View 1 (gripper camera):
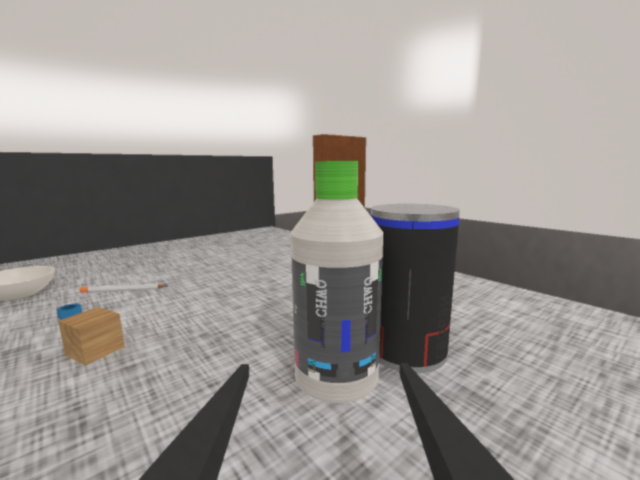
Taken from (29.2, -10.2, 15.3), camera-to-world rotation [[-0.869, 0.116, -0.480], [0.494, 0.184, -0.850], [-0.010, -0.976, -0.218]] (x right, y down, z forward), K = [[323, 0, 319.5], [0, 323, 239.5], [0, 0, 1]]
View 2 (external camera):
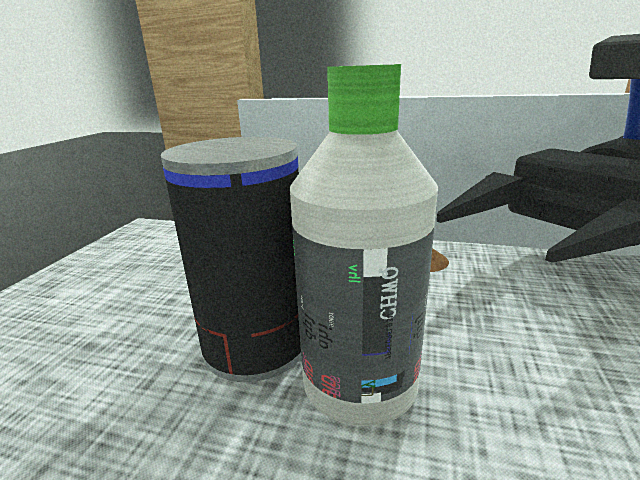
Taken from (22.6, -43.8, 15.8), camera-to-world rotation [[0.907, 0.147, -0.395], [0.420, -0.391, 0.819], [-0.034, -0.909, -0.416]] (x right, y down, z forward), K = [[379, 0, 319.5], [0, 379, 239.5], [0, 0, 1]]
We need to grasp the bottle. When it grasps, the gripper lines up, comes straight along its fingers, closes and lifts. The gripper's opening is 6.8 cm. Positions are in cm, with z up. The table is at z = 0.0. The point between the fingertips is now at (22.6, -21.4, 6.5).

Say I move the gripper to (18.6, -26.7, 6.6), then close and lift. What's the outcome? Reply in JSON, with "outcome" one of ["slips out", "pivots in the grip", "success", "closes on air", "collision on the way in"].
{"outcome": "slips out"}

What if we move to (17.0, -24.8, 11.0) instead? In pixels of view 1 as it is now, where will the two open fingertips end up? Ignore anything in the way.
(318, 243) and (433, 242)

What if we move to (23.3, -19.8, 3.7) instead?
(249, 451) and (411, 451)
